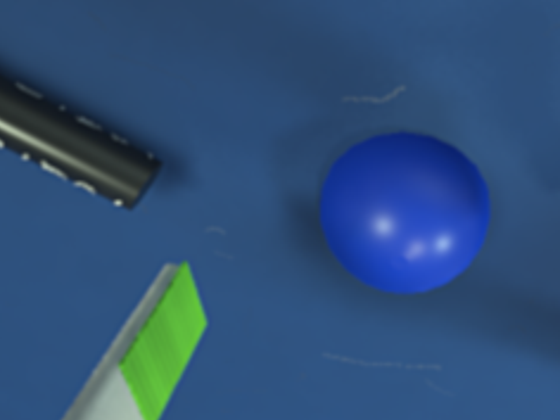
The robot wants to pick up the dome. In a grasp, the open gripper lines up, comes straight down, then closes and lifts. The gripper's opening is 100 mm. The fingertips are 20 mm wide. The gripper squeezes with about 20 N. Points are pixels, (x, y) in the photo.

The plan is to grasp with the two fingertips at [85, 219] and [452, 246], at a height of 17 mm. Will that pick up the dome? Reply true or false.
false
